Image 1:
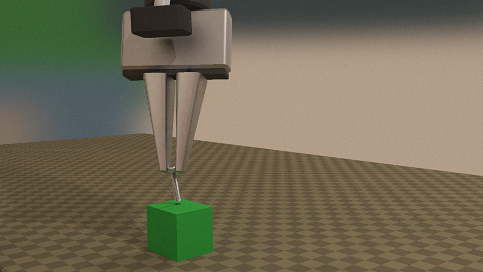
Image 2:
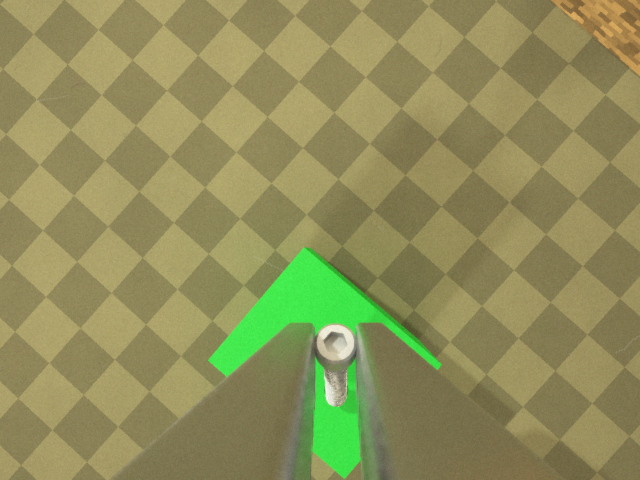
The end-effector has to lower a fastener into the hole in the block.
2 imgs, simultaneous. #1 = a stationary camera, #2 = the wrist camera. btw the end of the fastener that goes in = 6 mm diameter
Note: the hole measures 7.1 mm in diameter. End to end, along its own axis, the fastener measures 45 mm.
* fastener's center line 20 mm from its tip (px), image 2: [335, 376]

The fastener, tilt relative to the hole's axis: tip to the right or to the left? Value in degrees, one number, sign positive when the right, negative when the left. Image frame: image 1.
7

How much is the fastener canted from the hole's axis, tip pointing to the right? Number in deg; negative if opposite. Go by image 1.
7
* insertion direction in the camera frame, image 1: [0.01, 0.99, 0.10]
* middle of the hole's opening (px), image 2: [336, 389]

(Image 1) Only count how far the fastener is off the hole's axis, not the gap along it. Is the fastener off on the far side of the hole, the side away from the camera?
Yes

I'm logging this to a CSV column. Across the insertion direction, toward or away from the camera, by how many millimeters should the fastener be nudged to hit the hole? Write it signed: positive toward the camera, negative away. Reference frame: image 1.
1.0

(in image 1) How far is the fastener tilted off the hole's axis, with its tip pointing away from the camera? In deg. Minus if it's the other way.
28

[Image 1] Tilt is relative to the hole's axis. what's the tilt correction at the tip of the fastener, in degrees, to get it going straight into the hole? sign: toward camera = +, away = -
+28°
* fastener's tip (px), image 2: [336, 396]
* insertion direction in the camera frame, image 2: [0.03, 0.02, 1.00]
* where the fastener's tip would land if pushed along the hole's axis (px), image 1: [178, 203]
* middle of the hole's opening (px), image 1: [177, 204]
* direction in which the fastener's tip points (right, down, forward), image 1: [0.07, 0.82, 0.57]
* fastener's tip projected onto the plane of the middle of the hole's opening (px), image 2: [336, 393]
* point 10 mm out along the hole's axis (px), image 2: [336, 399]
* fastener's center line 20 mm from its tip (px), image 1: [175, 185]
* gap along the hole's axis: 3.8 mm
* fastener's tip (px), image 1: [177, 200]
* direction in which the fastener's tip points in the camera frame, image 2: [0.03, 0.50, 0.86]
